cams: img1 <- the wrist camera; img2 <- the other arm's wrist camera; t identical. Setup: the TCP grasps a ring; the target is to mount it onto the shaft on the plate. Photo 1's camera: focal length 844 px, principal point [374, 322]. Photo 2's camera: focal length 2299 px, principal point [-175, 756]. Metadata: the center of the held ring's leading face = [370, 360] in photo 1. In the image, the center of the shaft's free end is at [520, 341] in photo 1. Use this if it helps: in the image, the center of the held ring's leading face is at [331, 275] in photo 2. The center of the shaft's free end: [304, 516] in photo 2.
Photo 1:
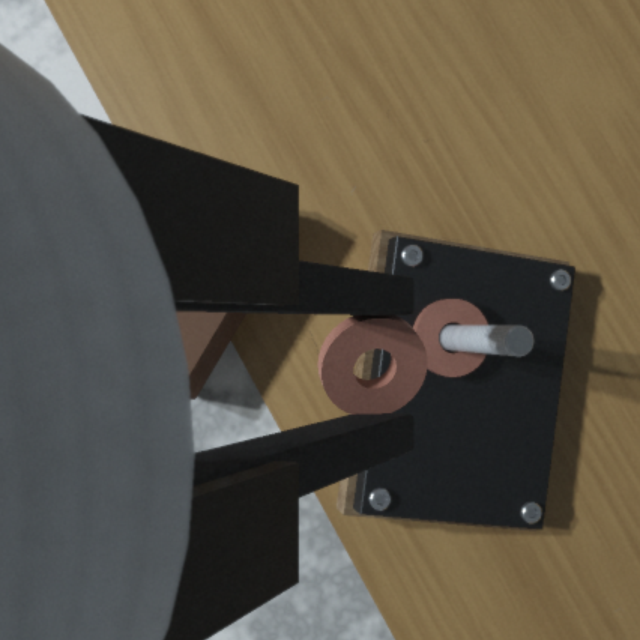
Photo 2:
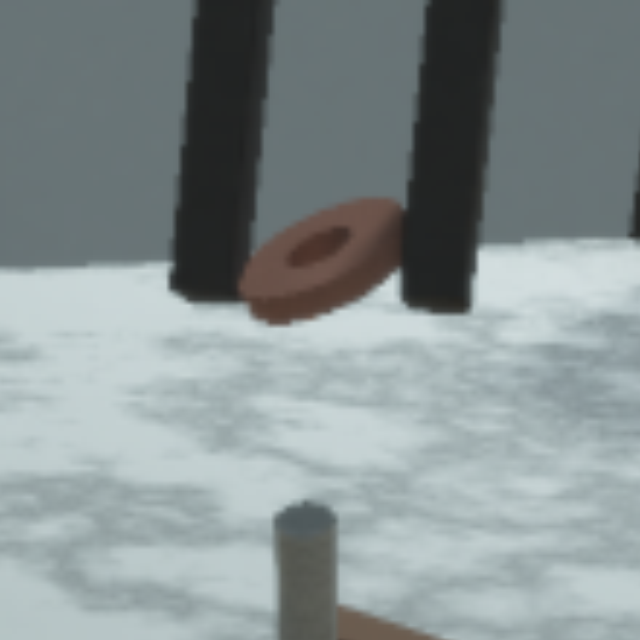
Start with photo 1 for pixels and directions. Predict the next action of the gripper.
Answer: Swing the ring's tail end 22 deg up in the image and 2 deg toward the camera, pivoting on its leading end. Shift the ring 8.0 mm up in the image and 42.0 mm away from the camera. Then guide it straight on.
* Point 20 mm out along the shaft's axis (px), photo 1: [556, 342]
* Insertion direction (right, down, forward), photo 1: [-0.25, 0.00, 0.97]
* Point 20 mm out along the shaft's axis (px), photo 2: [302, 383]
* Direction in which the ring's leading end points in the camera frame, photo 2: [0.48, 0.75, 0.45]
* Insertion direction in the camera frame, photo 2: [0.15, 0.77, 0.63]
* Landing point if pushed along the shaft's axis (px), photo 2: [332, 348]
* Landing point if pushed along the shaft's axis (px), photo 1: [358, 358]
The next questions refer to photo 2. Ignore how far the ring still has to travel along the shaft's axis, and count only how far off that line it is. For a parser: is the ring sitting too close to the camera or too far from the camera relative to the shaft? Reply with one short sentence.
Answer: It is too far from the camera.
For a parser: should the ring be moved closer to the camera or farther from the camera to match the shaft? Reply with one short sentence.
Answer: It should be moved closer to the camera.
